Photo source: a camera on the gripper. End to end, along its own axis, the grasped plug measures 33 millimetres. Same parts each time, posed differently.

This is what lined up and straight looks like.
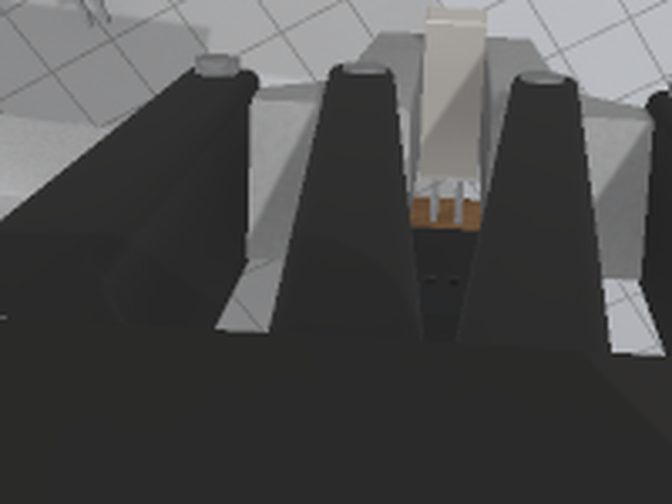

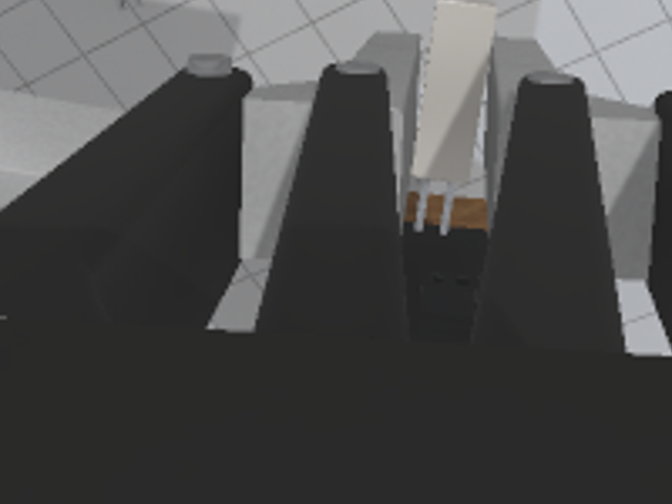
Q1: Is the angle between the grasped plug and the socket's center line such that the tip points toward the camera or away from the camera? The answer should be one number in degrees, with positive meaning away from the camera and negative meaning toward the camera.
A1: -15.7
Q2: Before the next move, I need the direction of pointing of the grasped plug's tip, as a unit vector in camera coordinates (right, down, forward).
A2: [-0.15, 0.96, 0.22]

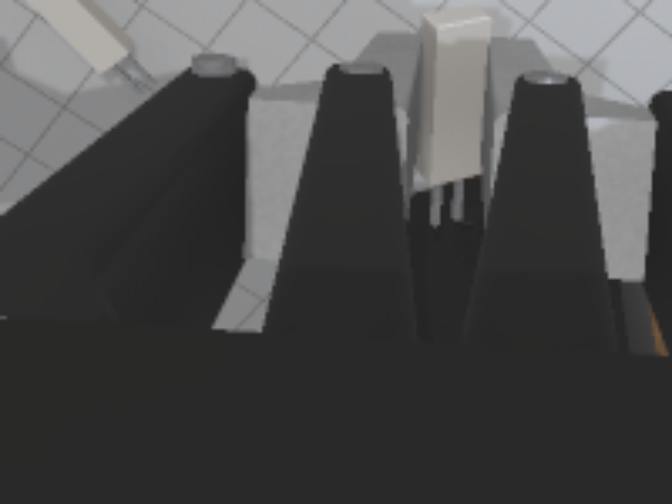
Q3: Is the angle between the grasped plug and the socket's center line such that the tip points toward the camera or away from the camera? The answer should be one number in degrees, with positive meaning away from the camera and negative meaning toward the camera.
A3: 4.7
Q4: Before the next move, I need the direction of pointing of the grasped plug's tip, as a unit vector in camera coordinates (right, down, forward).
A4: [-0.03, 0.88, 0.48]

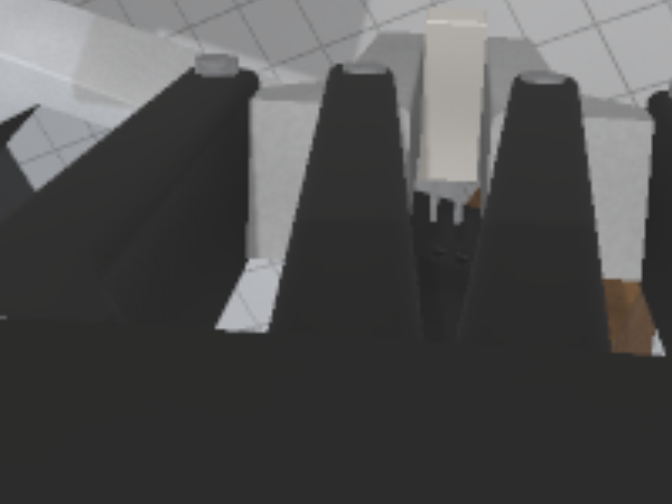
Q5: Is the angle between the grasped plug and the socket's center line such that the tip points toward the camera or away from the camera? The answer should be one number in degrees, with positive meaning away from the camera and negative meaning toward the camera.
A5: 0.1
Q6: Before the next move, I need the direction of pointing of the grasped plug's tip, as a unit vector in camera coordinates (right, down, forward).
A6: [-0.04, 0.87, 0.48]

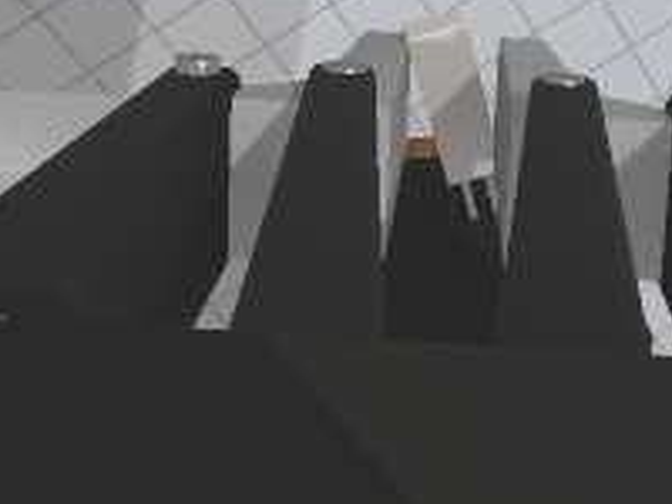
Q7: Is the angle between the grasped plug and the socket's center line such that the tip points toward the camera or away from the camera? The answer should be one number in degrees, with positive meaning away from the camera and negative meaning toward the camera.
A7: 6.0
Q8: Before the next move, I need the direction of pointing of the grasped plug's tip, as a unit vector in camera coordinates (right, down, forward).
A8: [0.23, 0.81, 0.54]

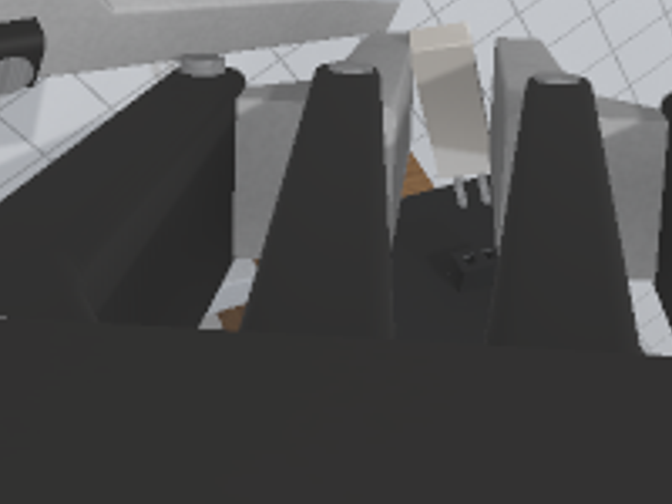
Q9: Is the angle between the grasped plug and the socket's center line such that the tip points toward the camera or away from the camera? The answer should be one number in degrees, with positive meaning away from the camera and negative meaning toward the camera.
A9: 6.8
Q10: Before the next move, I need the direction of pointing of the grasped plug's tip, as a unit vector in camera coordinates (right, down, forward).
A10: [0.17, 0.73, 0.67]

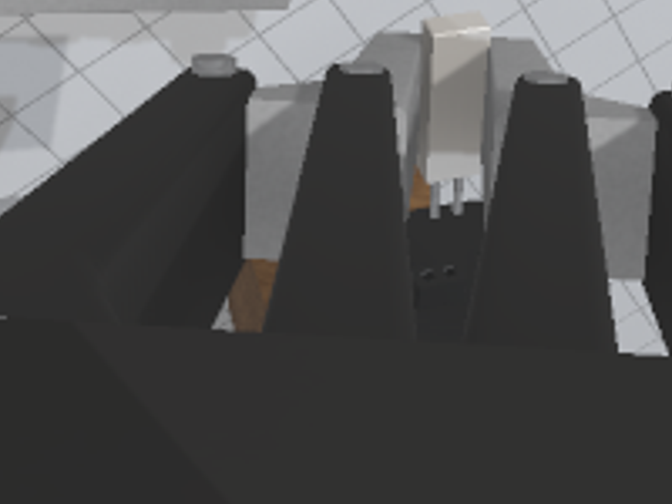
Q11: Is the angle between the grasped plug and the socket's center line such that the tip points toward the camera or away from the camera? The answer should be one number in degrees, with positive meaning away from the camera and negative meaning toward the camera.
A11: -0.5
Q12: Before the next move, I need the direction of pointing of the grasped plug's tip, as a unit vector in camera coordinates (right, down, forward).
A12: [-0.04, 0.82, 0.57]

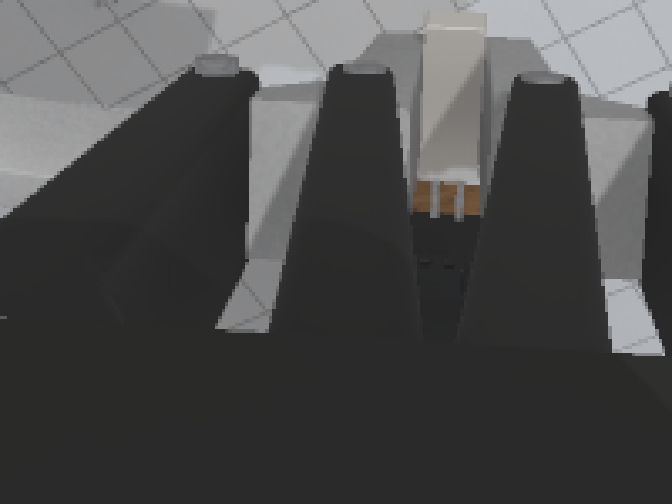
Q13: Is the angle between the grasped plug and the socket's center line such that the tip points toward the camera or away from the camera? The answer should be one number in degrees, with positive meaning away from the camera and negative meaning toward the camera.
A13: 2.9
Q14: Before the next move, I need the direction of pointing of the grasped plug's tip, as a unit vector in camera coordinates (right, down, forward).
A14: [-0.03, 0.84, 0.53]
